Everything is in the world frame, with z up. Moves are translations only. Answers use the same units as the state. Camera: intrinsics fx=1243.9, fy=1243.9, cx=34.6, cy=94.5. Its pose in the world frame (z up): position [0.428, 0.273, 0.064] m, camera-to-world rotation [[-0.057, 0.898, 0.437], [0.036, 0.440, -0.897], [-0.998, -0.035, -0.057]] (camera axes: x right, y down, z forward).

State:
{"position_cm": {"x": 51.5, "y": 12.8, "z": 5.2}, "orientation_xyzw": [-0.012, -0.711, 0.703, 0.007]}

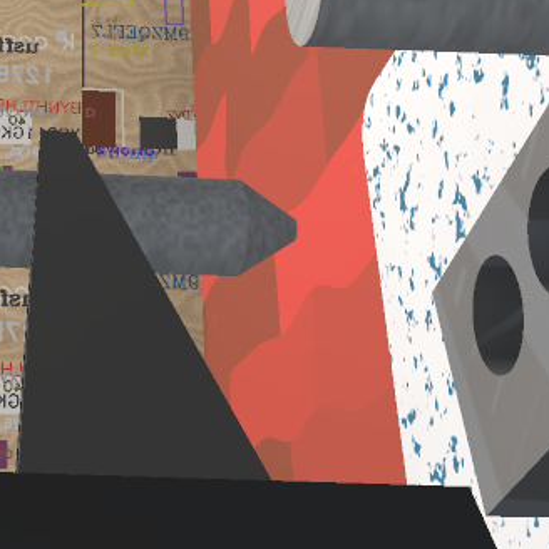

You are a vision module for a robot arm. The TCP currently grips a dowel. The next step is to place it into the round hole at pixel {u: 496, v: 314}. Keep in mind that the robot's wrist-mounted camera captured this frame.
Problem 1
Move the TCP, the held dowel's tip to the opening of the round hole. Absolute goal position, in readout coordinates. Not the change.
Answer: {"x": 52.2, "y": 13.6, "z": 2.6}
